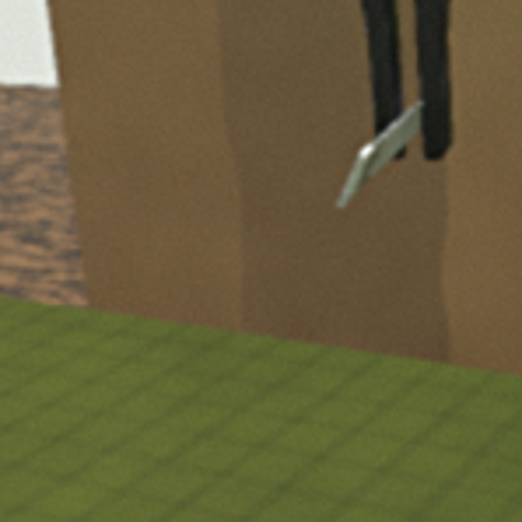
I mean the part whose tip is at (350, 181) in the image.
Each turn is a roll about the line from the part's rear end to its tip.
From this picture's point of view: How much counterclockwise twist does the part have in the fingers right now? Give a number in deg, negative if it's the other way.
-28
